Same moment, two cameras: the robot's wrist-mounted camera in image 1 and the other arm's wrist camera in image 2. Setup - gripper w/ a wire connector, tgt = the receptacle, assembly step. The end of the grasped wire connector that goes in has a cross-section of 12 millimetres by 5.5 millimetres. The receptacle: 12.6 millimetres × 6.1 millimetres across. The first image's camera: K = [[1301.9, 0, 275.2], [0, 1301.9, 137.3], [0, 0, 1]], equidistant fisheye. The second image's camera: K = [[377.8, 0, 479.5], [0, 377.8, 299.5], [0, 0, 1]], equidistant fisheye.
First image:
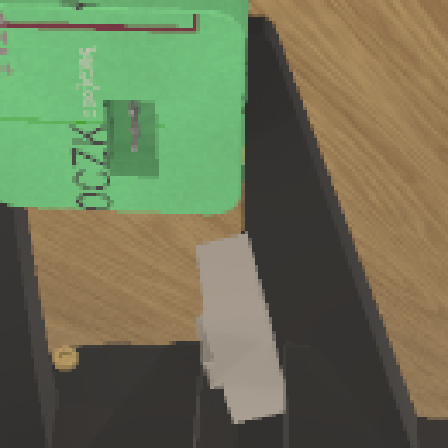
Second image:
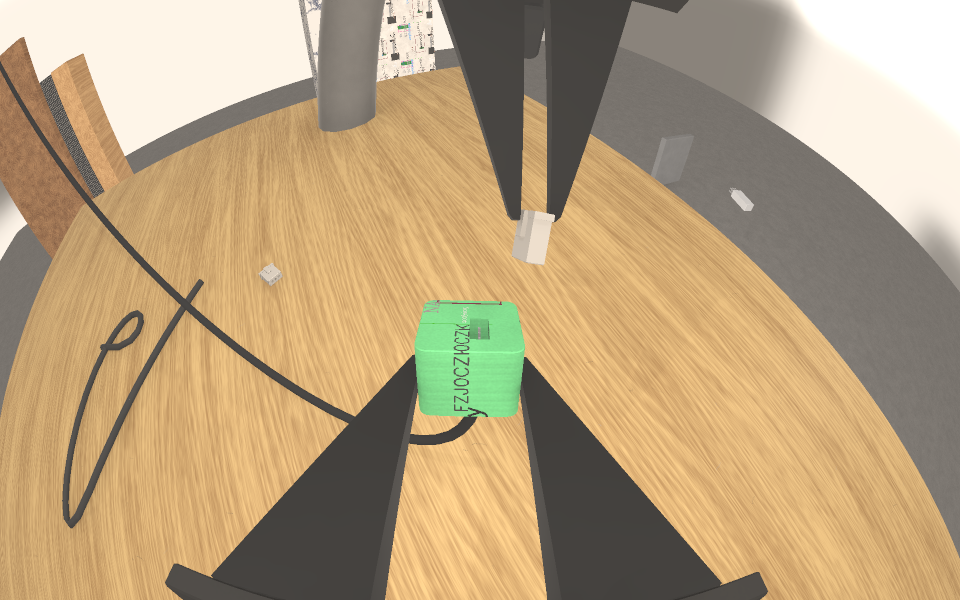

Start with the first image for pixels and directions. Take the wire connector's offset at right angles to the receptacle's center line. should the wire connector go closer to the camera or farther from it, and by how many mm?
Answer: farther from the camera, 2 mm
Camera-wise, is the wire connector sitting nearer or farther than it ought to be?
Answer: nearer
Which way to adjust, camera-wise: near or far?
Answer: Far.
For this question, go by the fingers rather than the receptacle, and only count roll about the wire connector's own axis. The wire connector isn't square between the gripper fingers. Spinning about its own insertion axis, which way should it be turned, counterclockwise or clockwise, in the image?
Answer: clockwise
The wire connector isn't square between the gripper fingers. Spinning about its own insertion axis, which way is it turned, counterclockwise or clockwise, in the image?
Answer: counterclockwise
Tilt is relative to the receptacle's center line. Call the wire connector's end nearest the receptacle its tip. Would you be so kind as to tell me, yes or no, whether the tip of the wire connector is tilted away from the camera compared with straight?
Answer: Yes
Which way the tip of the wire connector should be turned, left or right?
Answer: It should be turned to the right.
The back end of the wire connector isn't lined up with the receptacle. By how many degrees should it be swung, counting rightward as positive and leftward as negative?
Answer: -7°
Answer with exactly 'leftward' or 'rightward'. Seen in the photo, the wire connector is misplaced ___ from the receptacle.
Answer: rightward
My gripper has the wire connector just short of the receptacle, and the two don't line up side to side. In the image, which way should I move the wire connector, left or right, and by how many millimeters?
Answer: Left, 13 mm
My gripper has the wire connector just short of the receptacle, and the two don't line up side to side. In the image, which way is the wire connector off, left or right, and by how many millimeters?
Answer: Right, 13 mm
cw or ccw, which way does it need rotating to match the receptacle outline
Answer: cw
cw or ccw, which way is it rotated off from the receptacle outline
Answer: ccw
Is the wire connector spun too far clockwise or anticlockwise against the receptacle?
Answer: anticlockwise
